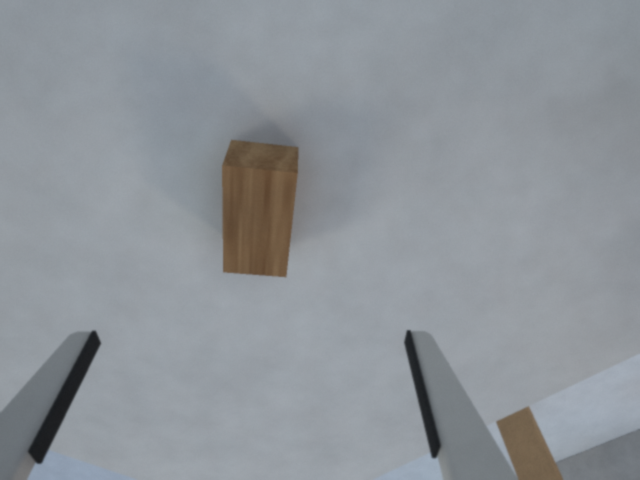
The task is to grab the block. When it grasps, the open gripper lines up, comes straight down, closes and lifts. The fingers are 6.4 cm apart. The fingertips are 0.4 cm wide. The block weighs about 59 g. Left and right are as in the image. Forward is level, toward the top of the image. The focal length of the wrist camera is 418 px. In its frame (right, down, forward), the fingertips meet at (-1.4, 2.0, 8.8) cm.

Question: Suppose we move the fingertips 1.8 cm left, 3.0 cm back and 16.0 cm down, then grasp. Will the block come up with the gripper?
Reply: No
